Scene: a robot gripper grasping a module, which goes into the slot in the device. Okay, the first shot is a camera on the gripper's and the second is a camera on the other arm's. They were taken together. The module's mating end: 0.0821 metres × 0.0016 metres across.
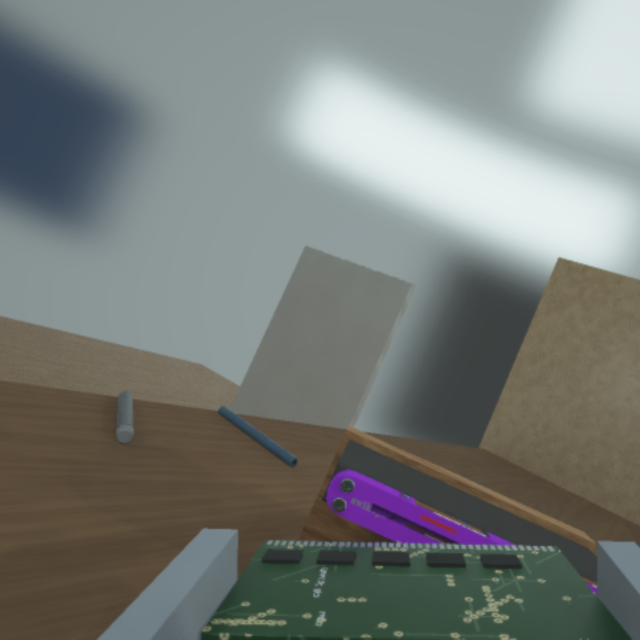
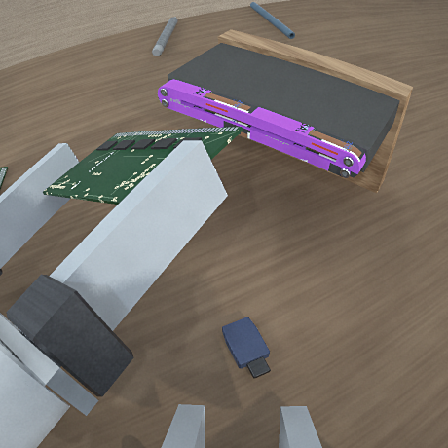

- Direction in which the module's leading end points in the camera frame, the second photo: [0.56, -0.64, 0.53]
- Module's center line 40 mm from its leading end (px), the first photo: [414, 613]
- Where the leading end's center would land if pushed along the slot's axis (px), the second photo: [200, 107]
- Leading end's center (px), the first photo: [409, 545]
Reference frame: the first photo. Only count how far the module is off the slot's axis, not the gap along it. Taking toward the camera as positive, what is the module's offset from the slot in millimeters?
19.3 mm
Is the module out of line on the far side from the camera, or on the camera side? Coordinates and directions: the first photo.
On the camera side, 19.3 mm.
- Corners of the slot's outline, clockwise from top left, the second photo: [182, 100], [334, 157], [333, 162], [182, 104]
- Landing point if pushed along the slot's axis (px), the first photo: [407, 521]
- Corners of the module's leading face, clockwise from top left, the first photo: [271, 540], [549, 545], [549, 551], [271, 545]
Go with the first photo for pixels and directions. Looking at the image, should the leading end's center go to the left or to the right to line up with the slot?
Right
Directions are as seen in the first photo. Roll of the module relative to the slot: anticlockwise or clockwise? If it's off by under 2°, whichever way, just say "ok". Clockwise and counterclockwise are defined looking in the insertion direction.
Anticlockwise
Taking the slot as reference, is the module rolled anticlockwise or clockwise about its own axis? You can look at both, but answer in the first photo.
Anticlockwise
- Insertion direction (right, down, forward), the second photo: [0.56, -0.63, 0.54]
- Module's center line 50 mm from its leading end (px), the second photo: [91, 196]
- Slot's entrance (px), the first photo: [489, 561]
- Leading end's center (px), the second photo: [170, 131]
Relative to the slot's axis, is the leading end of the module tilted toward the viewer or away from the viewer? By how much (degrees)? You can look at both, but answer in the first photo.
Toward, 1°
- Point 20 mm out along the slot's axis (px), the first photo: [502, 587]
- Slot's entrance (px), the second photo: [252, 127]
